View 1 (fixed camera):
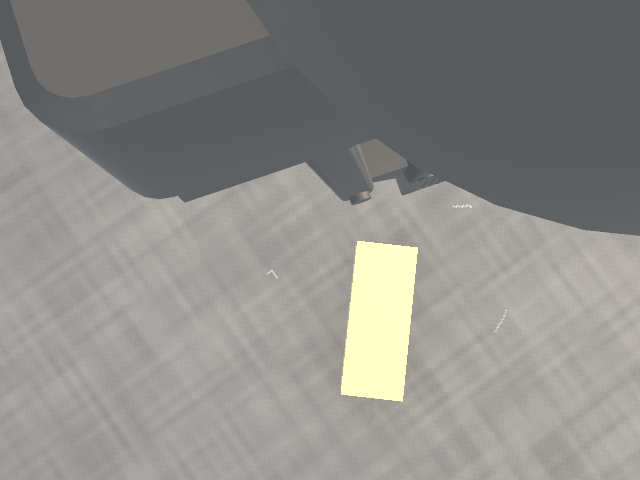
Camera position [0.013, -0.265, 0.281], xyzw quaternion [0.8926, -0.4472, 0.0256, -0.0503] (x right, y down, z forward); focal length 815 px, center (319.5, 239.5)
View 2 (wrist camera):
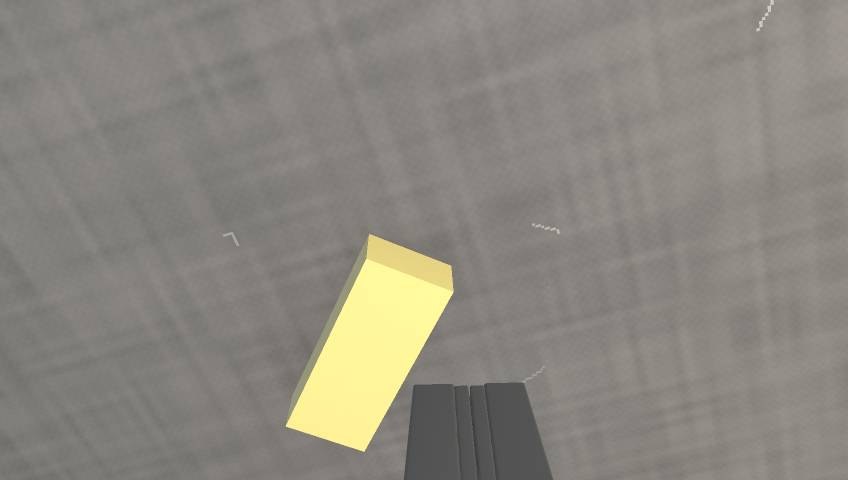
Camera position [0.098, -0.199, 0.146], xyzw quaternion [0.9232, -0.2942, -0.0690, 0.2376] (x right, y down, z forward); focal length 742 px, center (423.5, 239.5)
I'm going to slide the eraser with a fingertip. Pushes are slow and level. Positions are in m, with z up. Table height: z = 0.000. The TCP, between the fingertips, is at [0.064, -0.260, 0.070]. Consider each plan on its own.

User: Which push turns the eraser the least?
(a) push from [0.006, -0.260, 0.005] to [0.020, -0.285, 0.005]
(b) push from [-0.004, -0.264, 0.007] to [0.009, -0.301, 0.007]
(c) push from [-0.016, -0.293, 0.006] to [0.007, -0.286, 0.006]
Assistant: (c)

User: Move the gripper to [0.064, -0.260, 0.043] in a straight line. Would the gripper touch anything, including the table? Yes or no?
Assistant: No

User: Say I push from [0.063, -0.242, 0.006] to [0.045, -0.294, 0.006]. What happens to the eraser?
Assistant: It slides, and turns clockwise by about 40° (seen from above).

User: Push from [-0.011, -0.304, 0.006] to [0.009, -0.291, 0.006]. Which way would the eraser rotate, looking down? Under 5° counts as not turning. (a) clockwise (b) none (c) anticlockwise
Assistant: b

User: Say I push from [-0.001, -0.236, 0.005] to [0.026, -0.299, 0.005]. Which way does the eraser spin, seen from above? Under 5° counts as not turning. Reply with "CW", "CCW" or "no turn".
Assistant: CCW

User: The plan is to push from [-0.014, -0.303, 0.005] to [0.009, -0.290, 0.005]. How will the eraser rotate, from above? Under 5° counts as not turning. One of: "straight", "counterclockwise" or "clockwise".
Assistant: straight

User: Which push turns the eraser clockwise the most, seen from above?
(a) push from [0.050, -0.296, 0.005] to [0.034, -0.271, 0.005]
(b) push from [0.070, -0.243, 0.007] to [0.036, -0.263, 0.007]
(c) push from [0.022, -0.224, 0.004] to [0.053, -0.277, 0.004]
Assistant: (c)
